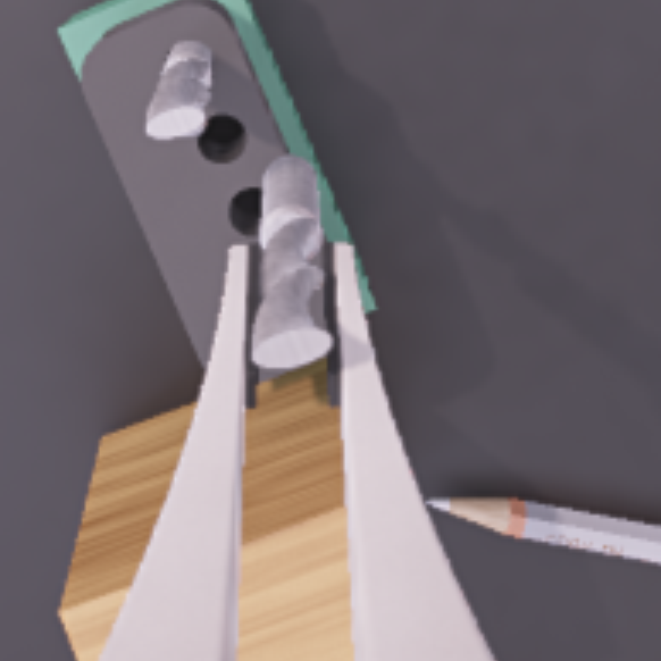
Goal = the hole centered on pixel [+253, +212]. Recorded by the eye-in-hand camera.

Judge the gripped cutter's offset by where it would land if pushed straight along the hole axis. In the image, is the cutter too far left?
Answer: No

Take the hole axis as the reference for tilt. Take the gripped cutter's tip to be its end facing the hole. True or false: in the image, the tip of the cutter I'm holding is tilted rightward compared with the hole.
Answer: True

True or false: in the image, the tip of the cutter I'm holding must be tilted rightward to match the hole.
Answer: False

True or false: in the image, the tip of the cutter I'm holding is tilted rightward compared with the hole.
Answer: True

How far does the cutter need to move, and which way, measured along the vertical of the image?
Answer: 13.0 mm toward the bottom

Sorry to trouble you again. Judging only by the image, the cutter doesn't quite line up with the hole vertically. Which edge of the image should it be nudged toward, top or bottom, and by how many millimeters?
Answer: Bottom, 13.0 mm
